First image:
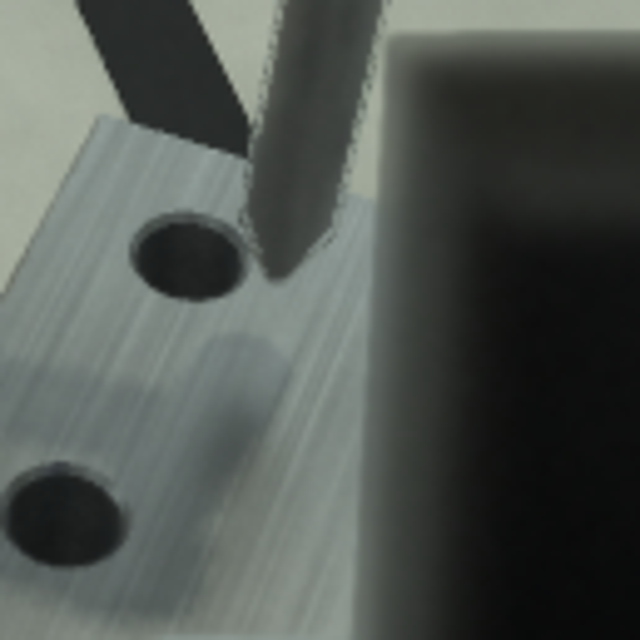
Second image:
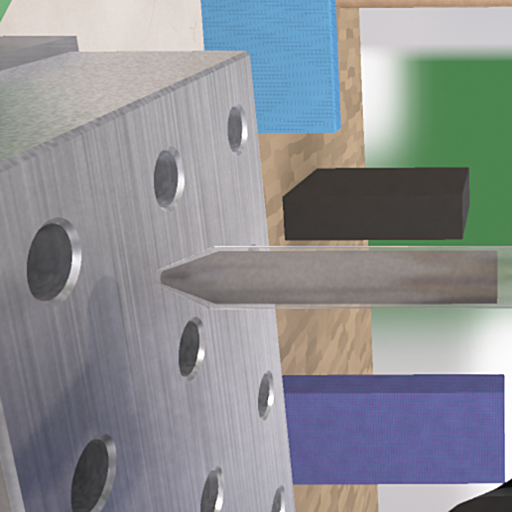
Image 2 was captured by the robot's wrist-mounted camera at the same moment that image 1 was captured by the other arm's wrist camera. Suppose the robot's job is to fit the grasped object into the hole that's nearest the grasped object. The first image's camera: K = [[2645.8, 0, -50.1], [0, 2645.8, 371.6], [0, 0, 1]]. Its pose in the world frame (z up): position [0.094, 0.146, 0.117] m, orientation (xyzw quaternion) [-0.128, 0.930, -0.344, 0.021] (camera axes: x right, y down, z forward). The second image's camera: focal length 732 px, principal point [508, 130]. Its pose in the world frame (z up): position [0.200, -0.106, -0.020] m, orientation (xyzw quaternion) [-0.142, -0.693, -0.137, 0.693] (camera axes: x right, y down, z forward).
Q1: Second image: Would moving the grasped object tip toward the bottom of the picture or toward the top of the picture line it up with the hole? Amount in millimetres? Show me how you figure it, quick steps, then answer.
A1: Leading end at [158, 277], hole at [55, 261]
Gap along the axis ≈ 9.3 mm
Pushed straight in, it lands at [102, 277]
Its miss has a component of 16.1 px toward the bottom of the picture
Scale that way ≈ 6.57 px/mm
Offset = 16.1 / 6.57 = 2.5 mm
Answer: up, 2.5 mm
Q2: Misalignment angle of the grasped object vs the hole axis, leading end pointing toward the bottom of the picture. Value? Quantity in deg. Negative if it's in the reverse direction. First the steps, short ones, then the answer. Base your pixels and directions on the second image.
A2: Leading end at [158, 277]
50 mm back along its center line: [463, 277]
If it were straight, that would be at [463, 275]
The difference has a component of 1.6 px toward the bottom of the picture
At about 6.22 px/mm, that's 1.6 / 6.22 = 0.3 mm
Its rear end leans asin(0.3 / 50) = 0° that way
Answer: 0
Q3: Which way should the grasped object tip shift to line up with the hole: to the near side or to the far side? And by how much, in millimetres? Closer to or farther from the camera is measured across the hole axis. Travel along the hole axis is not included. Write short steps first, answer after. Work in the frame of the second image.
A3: The second image: leading end at [158, 277], hole at [55, 261]
The first image: leading end at [275, 277], hole at [190, 255]
Let g be the gap along the axis, d the offset away from the second image's camera, and s the offset downward in the second image
s ≈ 2.5 mm
In the second image it looks 14.6 mm out along the axis: 0.85 g + 0.52 d - 0.01 s = 14.6
In the first image it looks -0.8 mm out along the axis: 0.69 g - 0.44 d - 0.58 s = -0.8
Solving: g = 9.2 mm, d = 13.0 mm
Answer: near side, 13.0 mm
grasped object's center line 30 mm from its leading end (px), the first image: [321, 59]
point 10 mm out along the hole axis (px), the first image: [201, 189]
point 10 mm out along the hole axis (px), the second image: [123, 261]
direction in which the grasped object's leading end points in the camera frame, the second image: [-1.00, 0.00, 0.00]
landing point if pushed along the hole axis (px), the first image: [262, 338]
